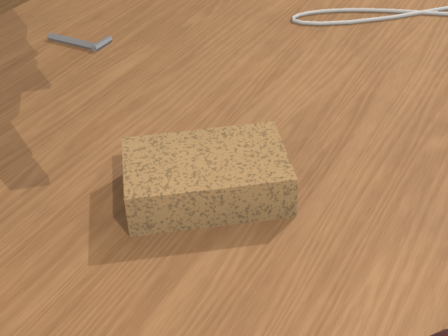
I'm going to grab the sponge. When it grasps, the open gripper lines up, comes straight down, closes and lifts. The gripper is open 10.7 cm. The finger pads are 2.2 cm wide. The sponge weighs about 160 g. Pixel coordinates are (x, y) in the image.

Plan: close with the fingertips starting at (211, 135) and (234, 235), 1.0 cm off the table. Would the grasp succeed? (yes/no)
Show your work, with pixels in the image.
Way in: clear.
The fingers overlap it by 1.8 cm from their tips.
Width at the pads: 6.6 cm
Once gripped, the pads press on it head-on.
Weight: about 160 g
Center of mass: (205, 175), 1.0 cm horizontally from the middle of where it's gripped
The pads can hold that.
Answer: yes
